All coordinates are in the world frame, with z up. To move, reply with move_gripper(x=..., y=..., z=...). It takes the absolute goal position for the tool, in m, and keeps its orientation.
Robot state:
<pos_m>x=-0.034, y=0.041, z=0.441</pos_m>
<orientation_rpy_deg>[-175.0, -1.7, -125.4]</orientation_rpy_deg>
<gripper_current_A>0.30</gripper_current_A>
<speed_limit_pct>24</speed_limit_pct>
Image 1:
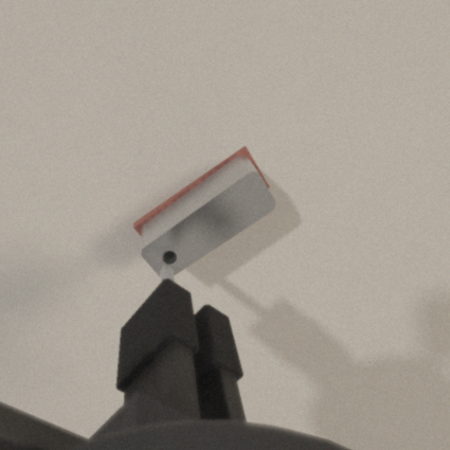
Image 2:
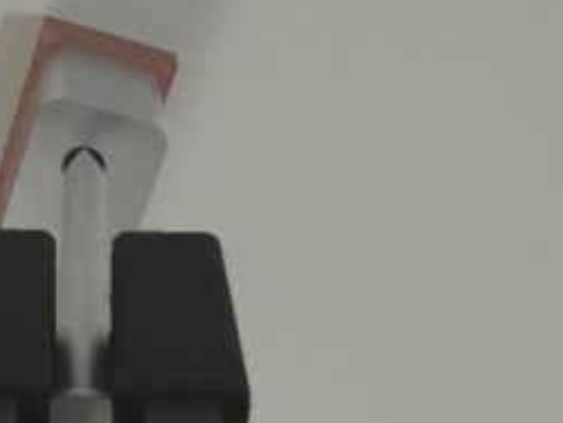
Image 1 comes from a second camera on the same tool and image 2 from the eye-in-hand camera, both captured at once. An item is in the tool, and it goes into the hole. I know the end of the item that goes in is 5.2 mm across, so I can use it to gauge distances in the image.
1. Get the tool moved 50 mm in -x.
move_gripper(x=-0.084, y=0.041, z=0.441)
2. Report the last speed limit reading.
24%
